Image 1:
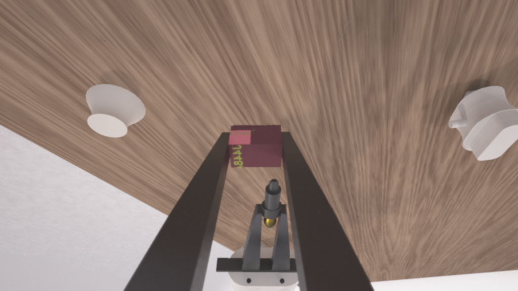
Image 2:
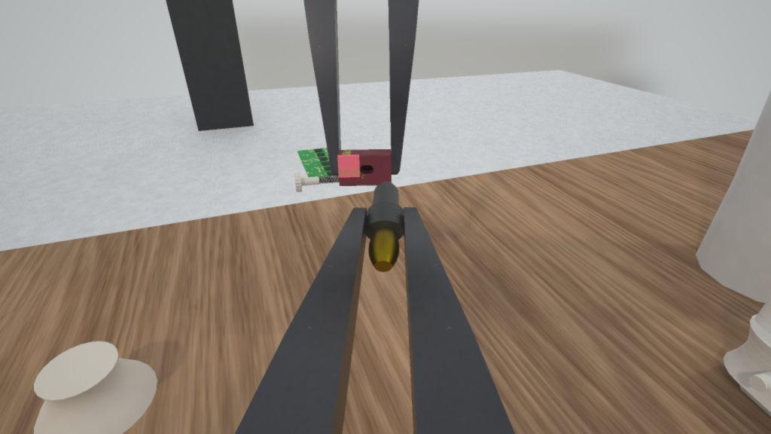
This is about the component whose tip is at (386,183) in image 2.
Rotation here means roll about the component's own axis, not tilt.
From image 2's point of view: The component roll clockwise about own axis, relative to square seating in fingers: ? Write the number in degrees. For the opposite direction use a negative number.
0

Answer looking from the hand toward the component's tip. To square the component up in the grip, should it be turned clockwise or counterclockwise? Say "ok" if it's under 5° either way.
ok
